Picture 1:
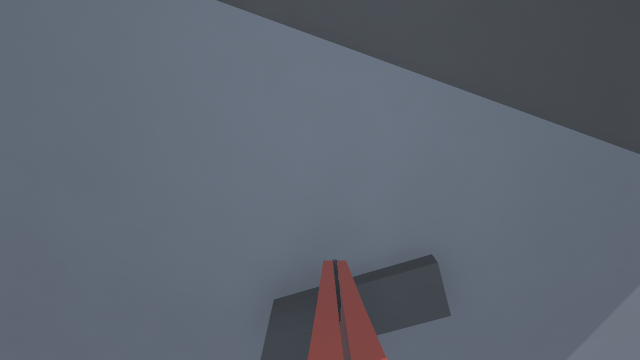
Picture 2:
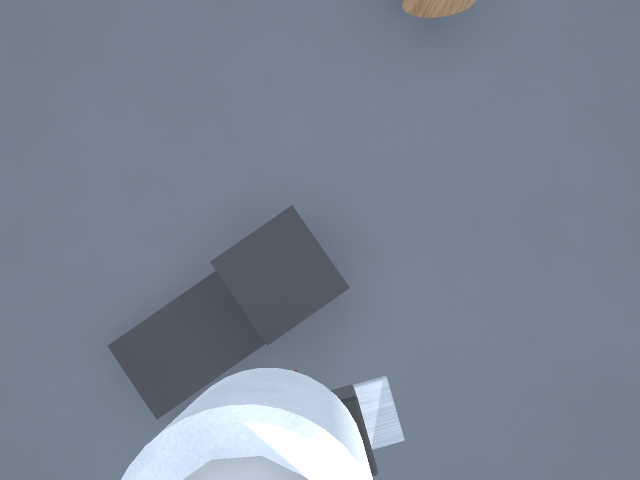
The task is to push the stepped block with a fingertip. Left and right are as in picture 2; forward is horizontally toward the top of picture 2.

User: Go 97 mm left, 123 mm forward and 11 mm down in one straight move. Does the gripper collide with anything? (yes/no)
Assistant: yes
